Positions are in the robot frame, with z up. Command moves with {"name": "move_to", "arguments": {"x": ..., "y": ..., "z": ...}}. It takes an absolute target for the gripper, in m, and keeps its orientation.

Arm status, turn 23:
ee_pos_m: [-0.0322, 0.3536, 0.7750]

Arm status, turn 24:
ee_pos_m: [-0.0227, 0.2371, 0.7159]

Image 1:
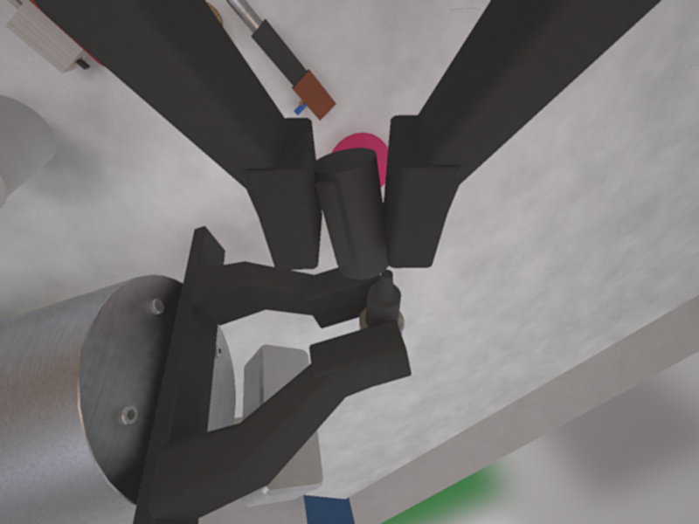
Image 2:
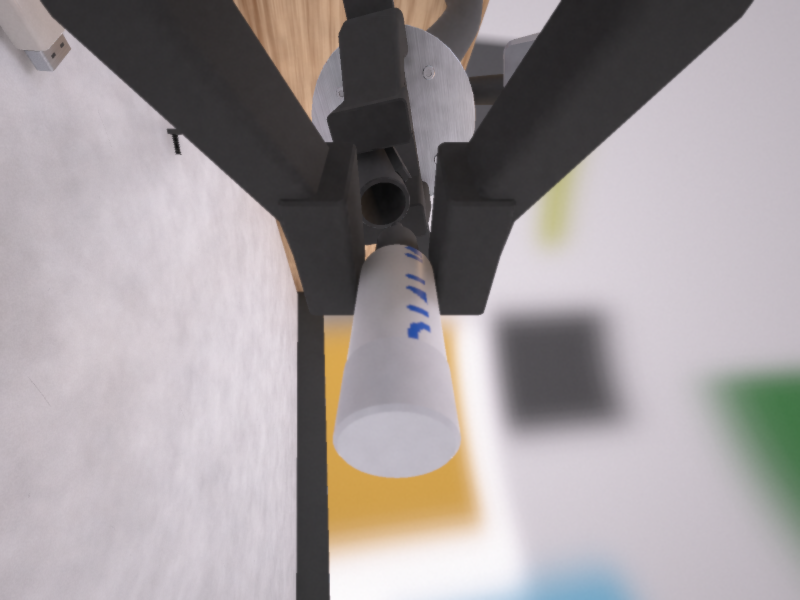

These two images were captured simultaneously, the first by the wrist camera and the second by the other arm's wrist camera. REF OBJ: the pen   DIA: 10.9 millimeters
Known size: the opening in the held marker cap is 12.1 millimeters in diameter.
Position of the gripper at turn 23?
[-0.0322, 0.3536, 0.7750]
